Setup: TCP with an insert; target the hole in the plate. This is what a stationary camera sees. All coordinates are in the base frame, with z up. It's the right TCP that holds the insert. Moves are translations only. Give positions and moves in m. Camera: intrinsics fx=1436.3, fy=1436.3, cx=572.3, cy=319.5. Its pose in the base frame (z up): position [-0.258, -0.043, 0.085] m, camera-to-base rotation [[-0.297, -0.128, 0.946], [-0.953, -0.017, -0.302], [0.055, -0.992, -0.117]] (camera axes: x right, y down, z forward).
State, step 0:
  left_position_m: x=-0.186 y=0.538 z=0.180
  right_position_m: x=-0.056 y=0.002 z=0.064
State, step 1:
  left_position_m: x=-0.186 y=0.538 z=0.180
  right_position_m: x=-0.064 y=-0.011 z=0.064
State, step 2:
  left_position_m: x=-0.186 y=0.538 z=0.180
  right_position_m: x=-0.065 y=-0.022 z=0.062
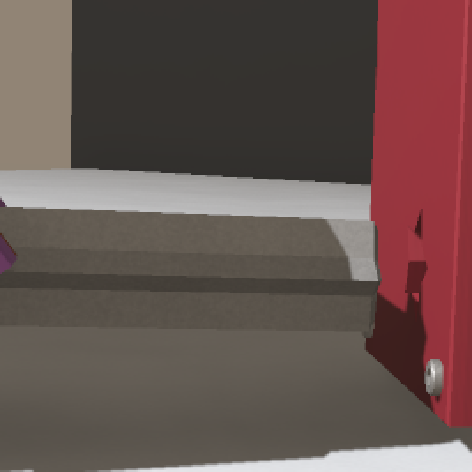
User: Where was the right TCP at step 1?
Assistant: x=-0.064 y=-0.011 z=0.064

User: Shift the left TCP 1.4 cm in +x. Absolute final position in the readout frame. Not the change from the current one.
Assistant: x=-0.172 y=0.538 z=0.180
